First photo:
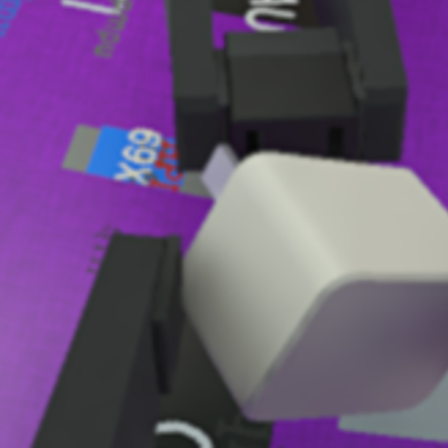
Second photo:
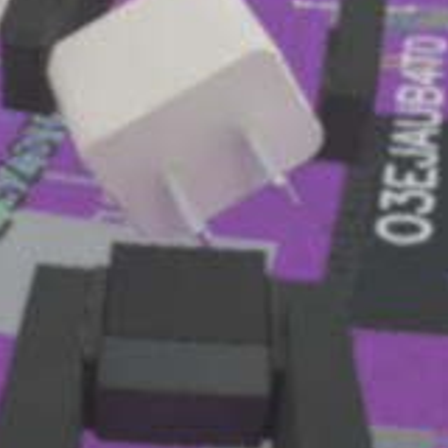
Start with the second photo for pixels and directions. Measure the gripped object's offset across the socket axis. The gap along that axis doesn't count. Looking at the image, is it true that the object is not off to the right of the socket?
No
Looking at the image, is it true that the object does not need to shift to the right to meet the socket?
Yes
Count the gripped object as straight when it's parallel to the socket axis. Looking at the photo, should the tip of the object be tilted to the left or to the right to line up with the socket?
To the left.
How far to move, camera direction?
3 mm away from the camera.
